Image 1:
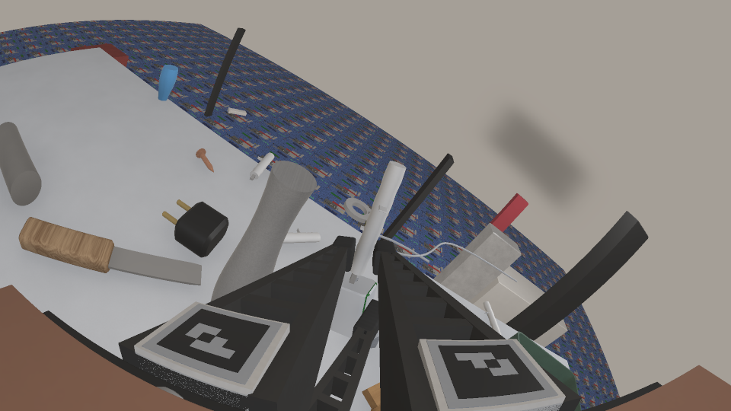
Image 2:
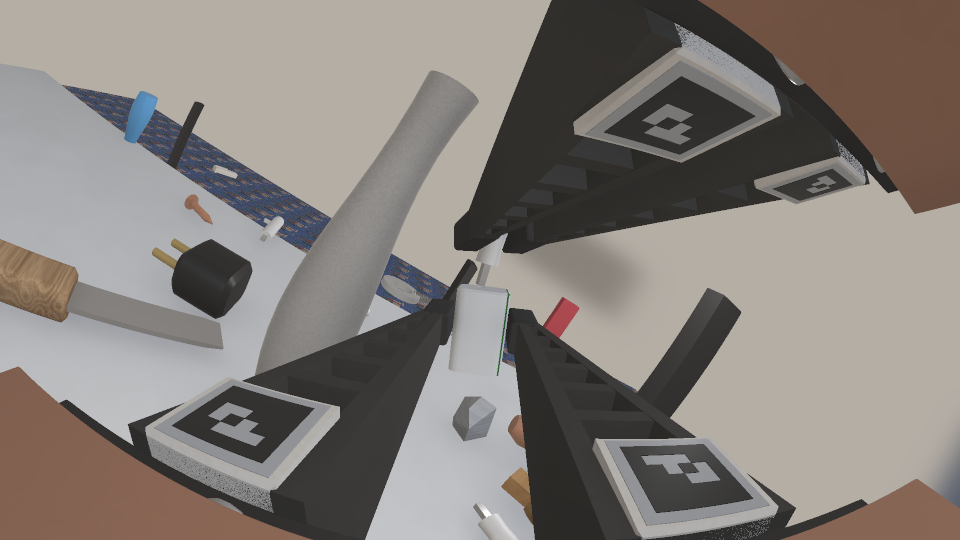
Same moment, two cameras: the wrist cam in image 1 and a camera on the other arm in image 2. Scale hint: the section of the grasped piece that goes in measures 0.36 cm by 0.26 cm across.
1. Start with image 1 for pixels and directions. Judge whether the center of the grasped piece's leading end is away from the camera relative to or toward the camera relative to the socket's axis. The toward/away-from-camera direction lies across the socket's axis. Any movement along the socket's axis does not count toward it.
Toward
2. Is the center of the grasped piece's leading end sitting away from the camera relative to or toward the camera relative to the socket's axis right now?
Toward
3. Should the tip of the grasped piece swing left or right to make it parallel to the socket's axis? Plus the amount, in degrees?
Right, 10°
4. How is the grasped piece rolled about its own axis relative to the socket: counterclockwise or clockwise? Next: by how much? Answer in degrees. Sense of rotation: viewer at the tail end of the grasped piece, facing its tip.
Hard to tell from this view: probably between 3° counterclockwise and 68° counterclockwise. I'd look again from closer, or from another side.
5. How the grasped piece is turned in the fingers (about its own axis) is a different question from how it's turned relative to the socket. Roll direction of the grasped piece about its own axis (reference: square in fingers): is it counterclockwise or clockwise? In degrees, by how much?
Hard to tell from this view: probably between 22° clockwise and 43° counterclockwise. I'd look again from closer, or from another side.
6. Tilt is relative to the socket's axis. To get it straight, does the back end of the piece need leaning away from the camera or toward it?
Away from the camera
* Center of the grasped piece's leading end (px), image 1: (351, 281)
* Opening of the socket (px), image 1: (355, 279)
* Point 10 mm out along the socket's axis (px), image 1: (358, 263)
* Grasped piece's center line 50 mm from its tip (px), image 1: (385, 195)
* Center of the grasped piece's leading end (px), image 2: (479, 285)
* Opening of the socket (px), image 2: (479, 286)
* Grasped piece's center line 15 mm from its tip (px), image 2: (491, 246)
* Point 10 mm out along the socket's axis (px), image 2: (482, 261)
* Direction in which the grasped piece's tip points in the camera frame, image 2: [-0.29, 0.96, 0.04]
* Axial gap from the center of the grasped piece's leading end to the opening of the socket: 1 mm
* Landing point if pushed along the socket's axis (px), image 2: (479, 288)
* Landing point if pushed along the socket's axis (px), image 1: (351, 283)
